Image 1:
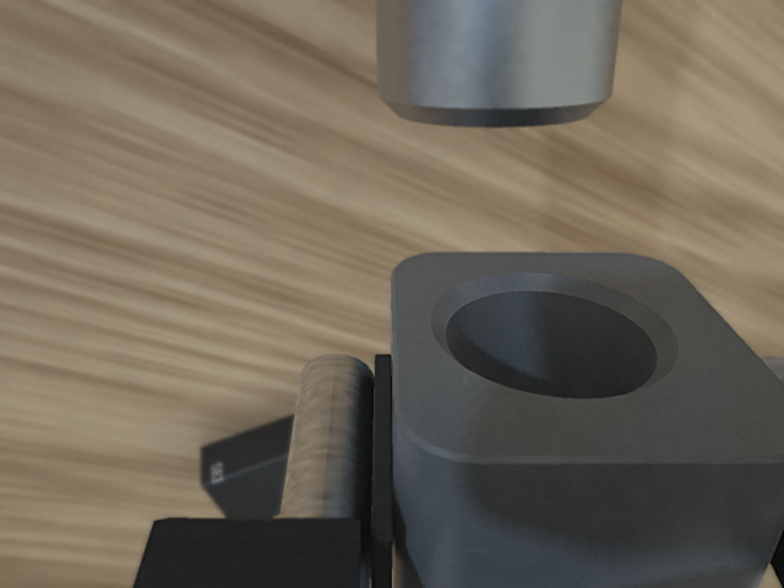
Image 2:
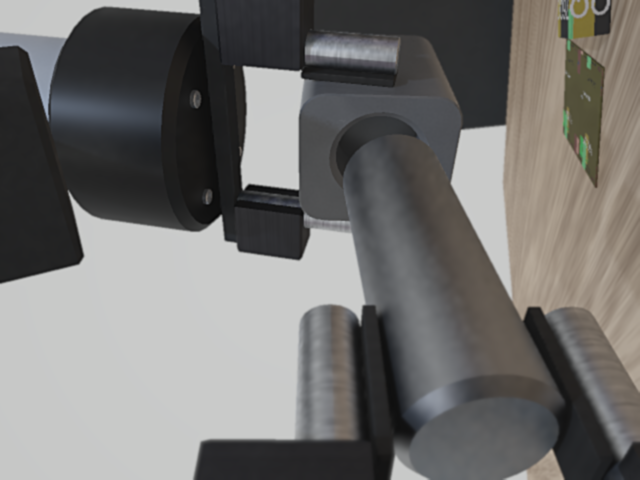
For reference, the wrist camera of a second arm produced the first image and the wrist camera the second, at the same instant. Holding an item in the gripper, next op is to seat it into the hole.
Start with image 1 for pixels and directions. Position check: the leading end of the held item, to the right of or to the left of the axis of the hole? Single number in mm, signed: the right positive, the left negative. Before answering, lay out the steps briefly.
Leading end at (491,112), hole at (550,325)
Gap along the axis ≈ 26.7 mm
Pushed straight in, it lands at (473,324)
Its miss has a component of 76.2 px to the left
Scale that way ≈ 7.97 px/mm
Offset = 76.2 / 7.97 = 9.6 mm
=> -9.6
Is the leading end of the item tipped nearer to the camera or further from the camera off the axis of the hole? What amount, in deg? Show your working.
Leading end at (491,112)
10 mm back along its center line: (495,12)
If it were straight, that would be at (499,12)
The difference has a component of 0.9 px further from the camera
At about 1.12 px/mm, that's 0.9 / 1.12 = 0.8 mm
Its tail end leans asin(0.8 / 10) = 5° that way, so its leading end points nearer to the camera
=> nearer, 5°
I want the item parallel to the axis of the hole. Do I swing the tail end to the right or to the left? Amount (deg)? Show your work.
Leading end at (491,112)
10 mm back along its center line: (495,12)
If it were straight, that would be at (499,12)
The difference has a component of 4.4 px to the left
At about 9.88 px/mm, that's 4.4 / 9.88 = 0.4 mm
Its tail end leans asin(0.4 / 10) = 2° that way, so its leading end points to the right
=> right, 2°
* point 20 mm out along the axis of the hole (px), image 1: (572,173)
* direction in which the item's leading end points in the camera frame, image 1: [0.02, 0.92, 0.39]
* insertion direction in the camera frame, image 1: [-0.01, 0.88, 0.47]
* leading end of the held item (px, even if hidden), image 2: (390,175)
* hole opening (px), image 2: (379,159)
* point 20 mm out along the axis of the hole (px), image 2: (383,194)
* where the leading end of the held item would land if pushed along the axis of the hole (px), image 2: (383,129)
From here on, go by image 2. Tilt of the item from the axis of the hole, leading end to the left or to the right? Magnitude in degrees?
left, 5°
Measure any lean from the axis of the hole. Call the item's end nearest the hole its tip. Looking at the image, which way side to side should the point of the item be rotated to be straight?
Right
